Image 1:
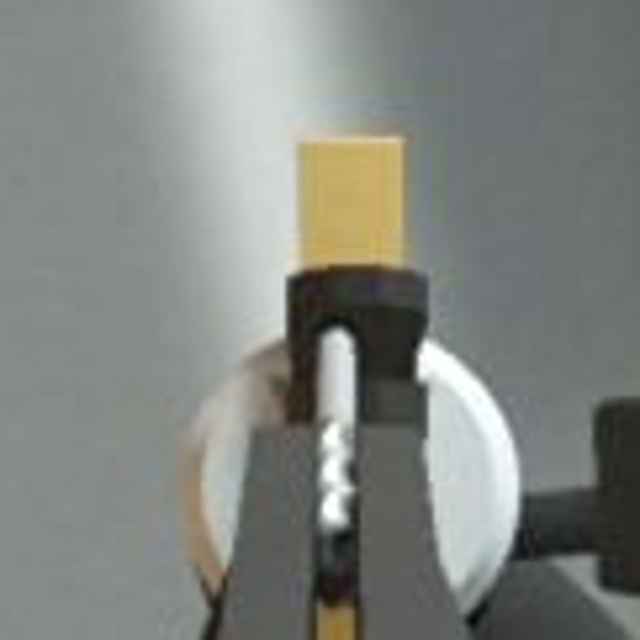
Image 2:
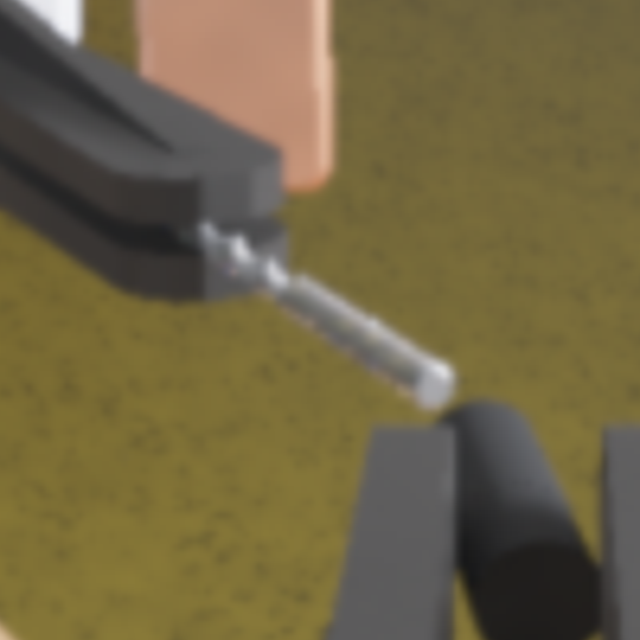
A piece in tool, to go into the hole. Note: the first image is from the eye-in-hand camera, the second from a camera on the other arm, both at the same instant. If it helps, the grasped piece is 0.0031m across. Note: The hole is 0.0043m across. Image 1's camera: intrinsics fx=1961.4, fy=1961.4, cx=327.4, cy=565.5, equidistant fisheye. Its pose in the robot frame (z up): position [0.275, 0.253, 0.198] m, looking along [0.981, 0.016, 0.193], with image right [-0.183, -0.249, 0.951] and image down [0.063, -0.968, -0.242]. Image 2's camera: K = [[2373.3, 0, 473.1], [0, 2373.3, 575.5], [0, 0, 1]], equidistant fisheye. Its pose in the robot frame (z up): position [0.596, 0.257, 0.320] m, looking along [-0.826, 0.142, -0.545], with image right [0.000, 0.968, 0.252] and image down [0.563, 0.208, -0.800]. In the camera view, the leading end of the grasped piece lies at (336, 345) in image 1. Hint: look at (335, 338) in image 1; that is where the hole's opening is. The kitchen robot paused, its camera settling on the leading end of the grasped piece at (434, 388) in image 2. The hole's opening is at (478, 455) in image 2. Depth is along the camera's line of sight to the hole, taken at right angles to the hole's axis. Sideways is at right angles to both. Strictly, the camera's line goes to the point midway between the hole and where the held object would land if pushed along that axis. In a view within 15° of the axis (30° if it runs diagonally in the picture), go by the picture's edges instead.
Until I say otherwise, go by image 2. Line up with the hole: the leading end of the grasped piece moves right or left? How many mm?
1.1 mm right
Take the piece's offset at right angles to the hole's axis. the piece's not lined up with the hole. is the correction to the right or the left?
to the right
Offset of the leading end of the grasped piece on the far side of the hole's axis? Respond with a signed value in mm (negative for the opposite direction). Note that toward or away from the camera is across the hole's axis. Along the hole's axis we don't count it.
-0.4
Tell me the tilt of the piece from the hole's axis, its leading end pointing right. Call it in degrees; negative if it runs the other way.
17
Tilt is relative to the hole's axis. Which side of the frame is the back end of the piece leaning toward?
Left
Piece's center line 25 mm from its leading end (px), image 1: (336, 433)
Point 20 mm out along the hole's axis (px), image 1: (335, 330)
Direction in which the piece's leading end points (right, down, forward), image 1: [0.00, -0.39, 0.92]
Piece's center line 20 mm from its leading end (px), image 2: (323, 314)
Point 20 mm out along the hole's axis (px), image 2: (440, 360)
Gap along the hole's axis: 13.7 mm
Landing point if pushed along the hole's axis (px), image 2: (461, 456)
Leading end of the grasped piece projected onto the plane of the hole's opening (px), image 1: (336, 350)
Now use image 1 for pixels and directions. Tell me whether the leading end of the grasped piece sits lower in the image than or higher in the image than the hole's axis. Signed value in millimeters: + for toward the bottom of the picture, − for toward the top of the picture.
1.2
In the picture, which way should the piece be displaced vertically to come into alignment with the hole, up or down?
Up
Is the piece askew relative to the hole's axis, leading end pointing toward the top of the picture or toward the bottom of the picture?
Up
